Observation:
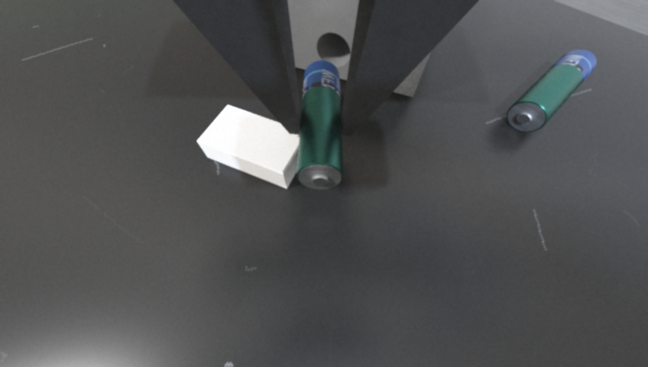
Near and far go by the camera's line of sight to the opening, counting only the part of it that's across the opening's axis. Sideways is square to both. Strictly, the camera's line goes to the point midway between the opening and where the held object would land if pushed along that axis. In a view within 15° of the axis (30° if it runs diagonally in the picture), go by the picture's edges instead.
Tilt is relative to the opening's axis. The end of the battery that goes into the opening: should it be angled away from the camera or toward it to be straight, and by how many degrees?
Toward the camera, 12°
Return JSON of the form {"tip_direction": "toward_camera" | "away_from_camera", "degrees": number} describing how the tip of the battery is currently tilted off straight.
{"tip_direction": "away_from_camera", "degrees": 12}
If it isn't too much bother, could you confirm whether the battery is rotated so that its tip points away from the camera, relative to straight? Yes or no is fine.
Yes
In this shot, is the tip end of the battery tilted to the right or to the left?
It's tilted to the left.
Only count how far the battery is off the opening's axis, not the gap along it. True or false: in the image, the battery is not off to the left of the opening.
True
